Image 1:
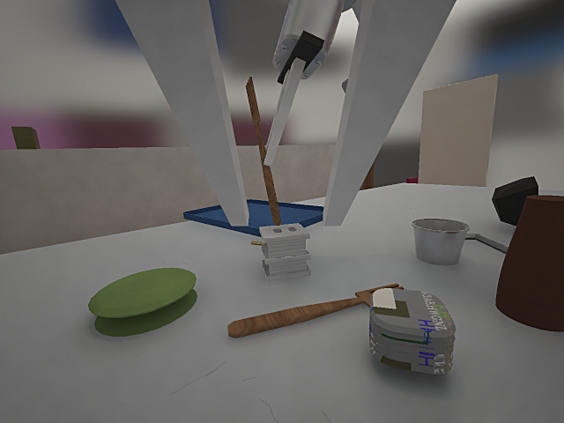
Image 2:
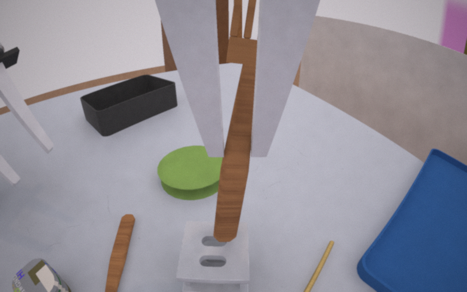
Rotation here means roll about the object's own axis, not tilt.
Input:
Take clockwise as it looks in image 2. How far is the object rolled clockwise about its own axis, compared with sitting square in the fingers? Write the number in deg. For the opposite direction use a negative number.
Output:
-10.2
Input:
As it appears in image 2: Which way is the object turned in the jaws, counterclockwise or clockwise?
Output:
Counterclockwise
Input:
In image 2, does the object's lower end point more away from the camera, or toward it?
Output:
Away
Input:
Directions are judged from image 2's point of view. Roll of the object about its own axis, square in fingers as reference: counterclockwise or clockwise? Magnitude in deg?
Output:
Counterclockwise, 10.2°
